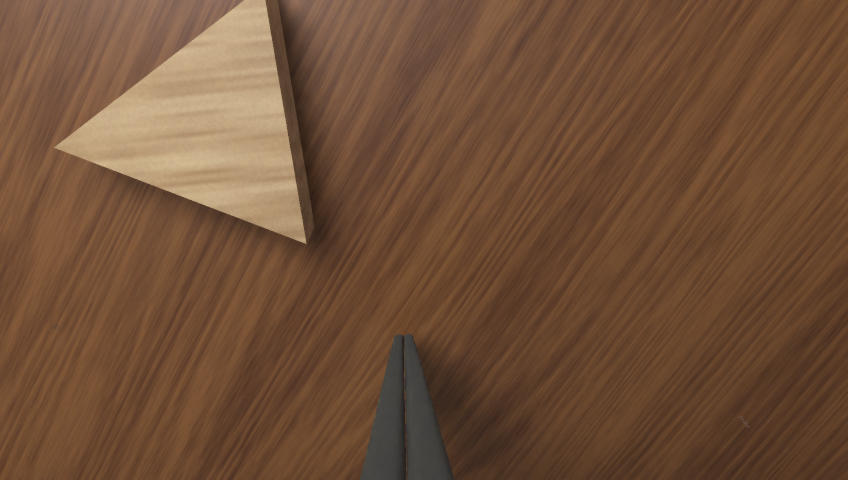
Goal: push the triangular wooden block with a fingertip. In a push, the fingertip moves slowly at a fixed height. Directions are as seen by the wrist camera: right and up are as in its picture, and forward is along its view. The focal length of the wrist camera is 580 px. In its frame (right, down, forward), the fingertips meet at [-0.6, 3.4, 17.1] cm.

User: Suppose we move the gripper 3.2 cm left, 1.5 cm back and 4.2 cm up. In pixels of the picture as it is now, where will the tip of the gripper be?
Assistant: [283, 210]

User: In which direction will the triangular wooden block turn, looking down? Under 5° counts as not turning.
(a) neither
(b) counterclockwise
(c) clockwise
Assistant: a

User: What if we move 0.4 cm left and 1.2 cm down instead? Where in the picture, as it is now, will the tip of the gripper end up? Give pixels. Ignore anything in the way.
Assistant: [390, 395]
